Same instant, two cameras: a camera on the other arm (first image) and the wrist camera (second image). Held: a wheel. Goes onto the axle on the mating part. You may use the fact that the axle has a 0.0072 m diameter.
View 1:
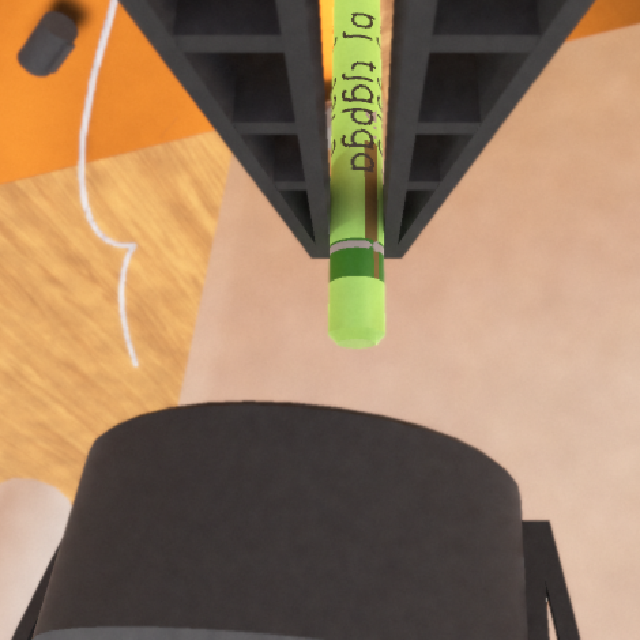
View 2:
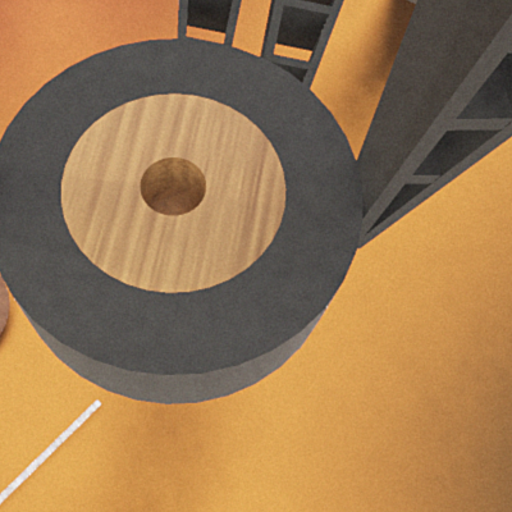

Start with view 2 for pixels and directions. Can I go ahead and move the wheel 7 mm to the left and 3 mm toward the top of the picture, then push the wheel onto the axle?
Not yet. That move goes the wrong way. Tilt the wheel's tail end 15° toward the bottom of the picture, pivoting on its leading end. Move the wheel 7 mm to the right and 3 mm toward the top of the picture. Then push it straight on.
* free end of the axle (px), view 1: (356, 343)
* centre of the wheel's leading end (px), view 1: (305, 485)
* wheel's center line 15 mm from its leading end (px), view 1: (289, 625)
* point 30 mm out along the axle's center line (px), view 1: (356, 616)
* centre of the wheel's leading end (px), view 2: (173, 242)
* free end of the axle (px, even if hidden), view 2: (210, 239)
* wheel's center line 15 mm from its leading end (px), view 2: (173, 200)
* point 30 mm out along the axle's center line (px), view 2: (224, 206)
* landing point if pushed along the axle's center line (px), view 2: (172, 256)
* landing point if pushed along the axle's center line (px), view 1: (308, 352)
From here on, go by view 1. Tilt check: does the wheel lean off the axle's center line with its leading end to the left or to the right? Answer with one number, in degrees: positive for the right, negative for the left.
+5
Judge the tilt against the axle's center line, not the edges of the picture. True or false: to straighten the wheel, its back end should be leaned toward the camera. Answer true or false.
false
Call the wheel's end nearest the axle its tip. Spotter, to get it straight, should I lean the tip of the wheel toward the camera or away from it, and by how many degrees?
Toward the camera, 14°
